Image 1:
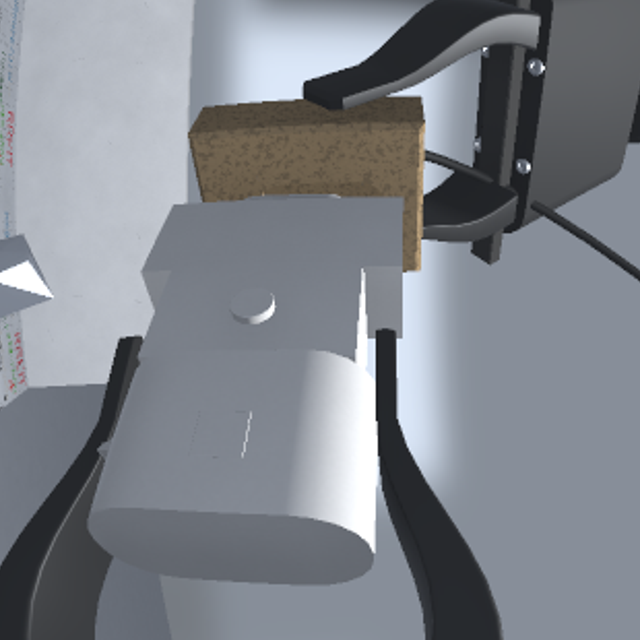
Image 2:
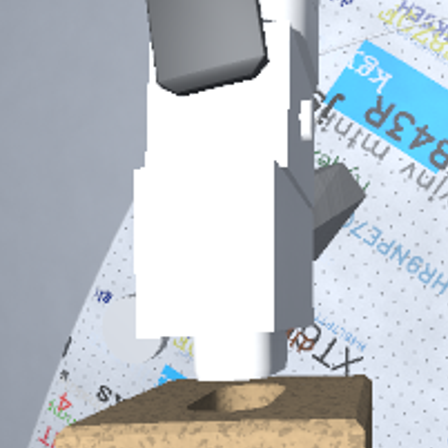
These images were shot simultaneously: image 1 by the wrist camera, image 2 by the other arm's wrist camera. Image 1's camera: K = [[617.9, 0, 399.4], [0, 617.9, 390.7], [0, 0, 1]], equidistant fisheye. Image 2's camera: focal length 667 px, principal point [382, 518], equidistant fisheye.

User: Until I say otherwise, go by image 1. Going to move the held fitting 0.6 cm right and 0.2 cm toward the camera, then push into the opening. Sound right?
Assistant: Yes. It's already straight, so go ahead.
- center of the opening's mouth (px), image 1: [321, 206]
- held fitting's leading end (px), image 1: [293, 215]
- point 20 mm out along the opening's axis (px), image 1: [314, 259]
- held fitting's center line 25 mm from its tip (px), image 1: [276, 287]
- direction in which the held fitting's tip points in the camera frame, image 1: [0.01, -0.77, 0.64]
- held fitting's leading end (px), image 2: [244, 373]
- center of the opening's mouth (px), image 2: [240, 396]
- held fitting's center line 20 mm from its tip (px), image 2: [241, 253]
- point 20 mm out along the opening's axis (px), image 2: [236, 269]
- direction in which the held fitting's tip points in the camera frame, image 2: [0.01, 0.96, 0.29]
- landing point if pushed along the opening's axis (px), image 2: [245, 390]
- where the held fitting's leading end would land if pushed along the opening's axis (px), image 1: [295, 208]
